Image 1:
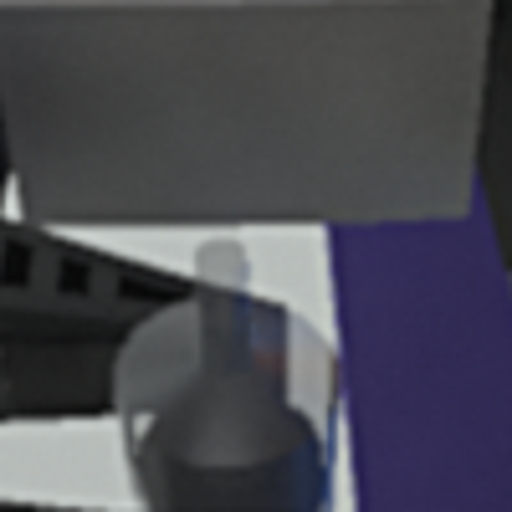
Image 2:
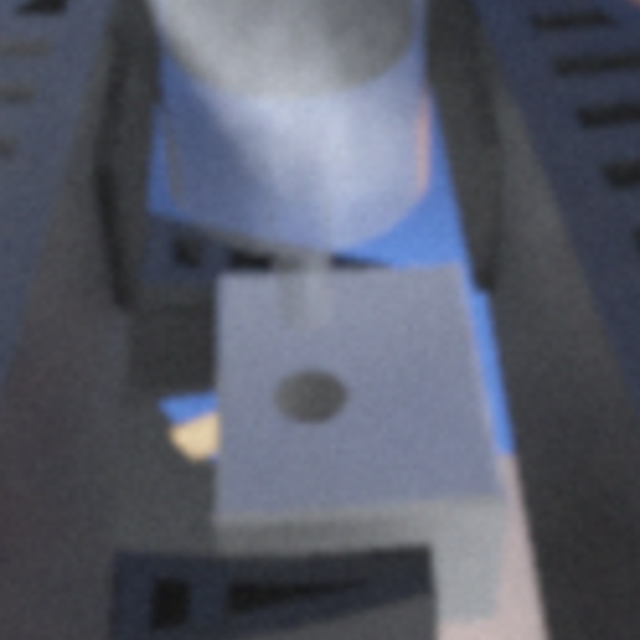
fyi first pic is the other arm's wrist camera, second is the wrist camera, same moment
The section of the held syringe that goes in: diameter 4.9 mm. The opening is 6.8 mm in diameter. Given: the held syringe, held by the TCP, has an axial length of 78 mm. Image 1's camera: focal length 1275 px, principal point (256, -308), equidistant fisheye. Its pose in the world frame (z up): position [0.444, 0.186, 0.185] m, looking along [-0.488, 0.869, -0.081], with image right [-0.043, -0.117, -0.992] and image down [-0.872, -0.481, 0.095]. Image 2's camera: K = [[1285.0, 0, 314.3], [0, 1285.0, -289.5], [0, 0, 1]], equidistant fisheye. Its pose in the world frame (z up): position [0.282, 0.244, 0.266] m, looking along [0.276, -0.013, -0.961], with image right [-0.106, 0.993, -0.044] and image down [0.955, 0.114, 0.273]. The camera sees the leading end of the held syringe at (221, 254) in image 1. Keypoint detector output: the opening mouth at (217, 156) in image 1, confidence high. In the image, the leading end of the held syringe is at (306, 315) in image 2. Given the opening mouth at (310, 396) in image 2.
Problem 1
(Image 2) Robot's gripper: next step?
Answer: It's lined up and straight, so push it straight in.

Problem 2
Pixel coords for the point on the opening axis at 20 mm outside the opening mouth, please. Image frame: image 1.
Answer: (224, 325)

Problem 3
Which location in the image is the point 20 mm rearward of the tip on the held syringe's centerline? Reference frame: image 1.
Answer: (228, 400)

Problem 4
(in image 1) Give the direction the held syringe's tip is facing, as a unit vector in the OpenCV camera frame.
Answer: [-0.01, -0.93, -0.36]

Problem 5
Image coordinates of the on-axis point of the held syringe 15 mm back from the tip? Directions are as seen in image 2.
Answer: (299, 182)

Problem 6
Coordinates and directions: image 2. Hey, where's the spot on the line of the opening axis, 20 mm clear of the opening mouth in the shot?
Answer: (302, 237)

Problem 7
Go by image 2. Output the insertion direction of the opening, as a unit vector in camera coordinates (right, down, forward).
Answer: [0.03, 0.95, 0.32]

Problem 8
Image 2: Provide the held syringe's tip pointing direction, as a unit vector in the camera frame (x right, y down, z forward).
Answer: [0.03, 0.95, 0.32]

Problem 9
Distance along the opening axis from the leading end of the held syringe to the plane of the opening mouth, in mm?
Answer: 10.9 mm

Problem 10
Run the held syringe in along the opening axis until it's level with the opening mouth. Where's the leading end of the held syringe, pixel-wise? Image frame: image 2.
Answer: (310, 396)

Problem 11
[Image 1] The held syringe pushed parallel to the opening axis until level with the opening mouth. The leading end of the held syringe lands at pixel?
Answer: (217, 156)

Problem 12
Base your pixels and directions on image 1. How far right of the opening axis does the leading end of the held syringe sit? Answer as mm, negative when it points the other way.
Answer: 0.0

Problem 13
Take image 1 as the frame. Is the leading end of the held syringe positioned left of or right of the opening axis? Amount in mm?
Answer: 0.0 mm
